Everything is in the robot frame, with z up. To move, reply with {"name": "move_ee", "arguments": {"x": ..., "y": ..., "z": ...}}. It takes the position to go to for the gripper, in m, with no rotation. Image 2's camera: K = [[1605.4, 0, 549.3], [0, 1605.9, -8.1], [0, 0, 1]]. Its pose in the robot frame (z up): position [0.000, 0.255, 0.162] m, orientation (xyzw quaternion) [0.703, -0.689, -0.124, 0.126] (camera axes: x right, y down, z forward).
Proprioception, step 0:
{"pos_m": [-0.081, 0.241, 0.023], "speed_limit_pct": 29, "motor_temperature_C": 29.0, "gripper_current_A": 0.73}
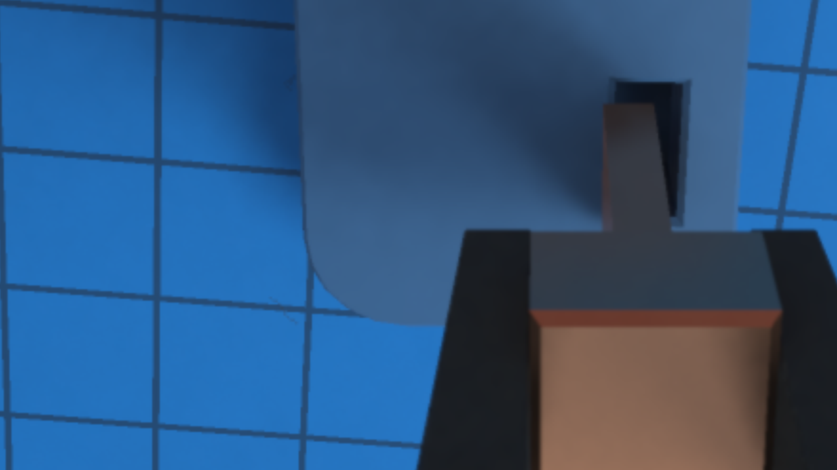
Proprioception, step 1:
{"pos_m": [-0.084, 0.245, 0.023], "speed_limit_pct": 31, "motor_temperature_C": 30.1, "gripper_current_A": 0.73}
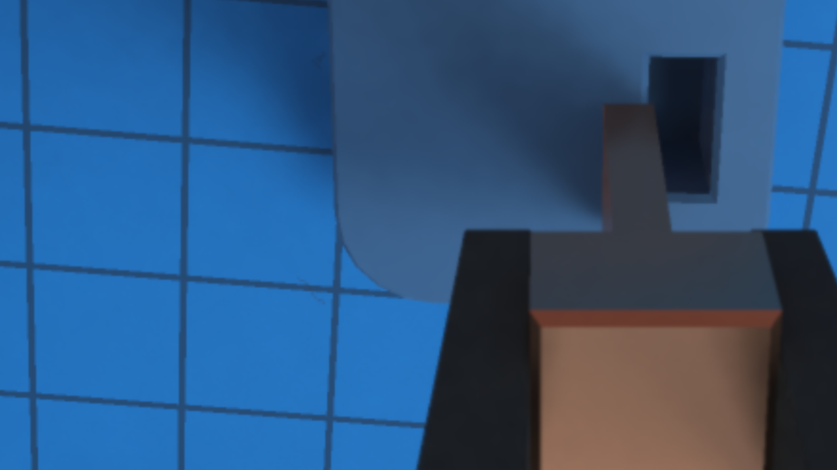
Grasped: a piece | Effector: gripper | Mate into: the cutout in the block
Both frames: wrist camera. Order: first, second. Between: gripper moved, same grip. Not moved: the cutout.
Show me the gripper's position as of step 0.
[-0.081, 0.241, 0.023]
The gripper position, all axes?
[-0.084, 0.245, 0.023]
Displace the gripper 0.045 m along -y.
{"name": "move_ee", "arguments": {"x": -0.084, "y": 0.200, "z": 0.023}}
